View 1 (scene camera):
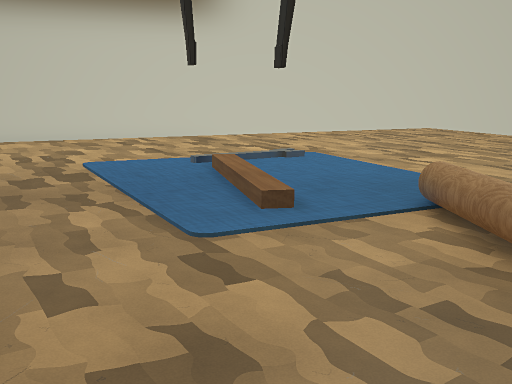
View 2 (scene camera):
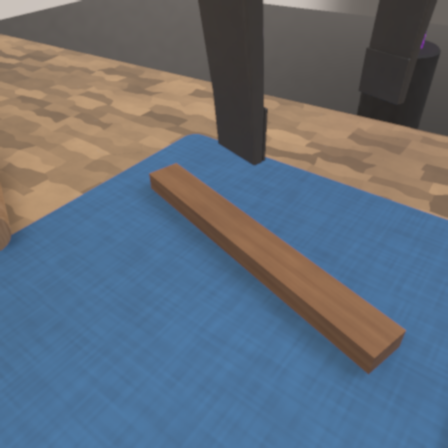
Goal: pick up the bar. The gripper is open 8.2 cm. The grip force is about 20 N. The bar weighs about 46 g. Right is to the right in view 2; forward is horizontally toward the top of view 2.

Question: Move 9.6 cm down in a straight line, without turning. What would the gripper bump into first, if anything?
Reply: Nothing
